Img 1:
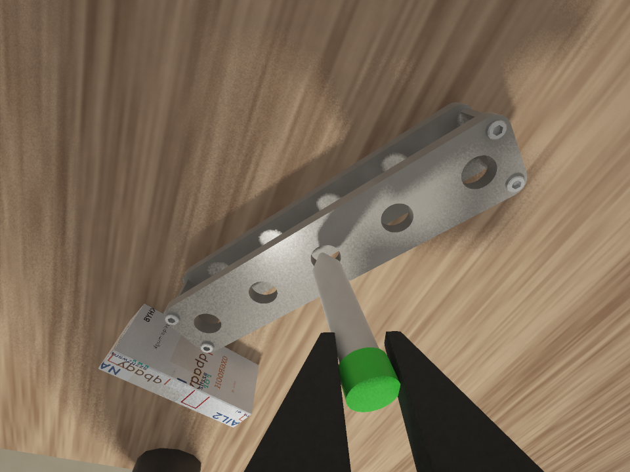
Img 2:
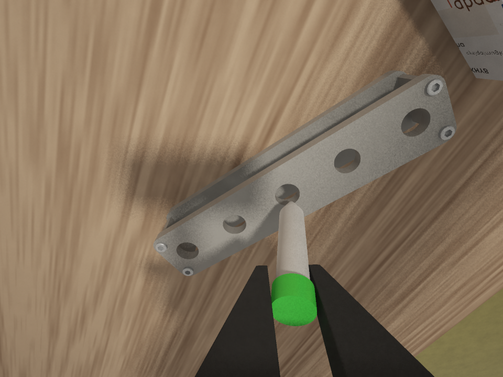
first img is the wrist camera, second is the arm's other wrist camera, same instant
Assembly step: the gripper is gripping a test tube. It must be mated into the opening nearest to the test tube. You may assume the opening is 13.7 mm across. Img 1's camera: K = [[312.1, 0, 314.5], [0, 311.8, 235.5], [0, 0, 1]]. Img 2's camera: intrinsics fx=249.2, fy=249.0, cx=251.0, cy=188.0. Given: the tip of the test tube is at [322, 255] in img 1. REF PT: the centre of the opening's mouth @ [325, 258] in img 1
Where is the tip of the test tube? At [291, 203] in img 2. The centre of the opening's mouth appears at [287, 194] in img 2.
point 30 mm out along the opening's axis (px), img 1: [330, 303]
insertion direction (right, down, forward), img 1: [-0.03, -0.50, 0.87]
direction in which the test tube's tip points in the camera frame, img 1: [-0.18, -0.49, 0.85]
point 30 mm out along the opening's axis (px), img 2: [297, 228]
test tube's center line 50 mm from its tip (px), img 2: [292, 274]
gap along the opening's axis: 3.4 mm
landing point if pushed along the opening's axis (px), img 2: [290, 200]
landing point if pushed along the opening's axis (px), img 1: [321, 251]
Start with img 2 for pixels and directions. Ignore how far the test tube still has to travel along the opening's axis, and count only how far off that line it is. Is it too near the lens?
No
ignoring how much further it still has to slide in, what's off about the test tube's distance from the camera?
it's too far
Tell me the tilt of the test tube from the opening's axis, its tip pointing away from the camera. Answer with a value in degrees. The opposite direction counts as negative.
3
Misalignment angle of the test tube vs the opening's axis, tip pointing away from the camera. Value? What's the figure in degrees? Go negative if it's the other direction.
3
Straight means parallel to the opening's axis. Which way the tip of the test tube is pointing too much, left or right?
It points too much to the right.
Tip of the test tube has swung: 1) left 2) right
2
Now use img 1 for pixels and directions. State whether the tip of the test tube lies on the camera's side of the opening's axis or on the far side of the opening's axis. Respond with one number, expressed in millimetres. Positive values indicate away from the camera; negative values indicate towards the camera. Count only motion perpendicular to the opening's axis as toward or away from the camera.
-3.8
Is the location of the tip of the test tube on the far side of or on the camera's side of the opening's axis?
camera's side
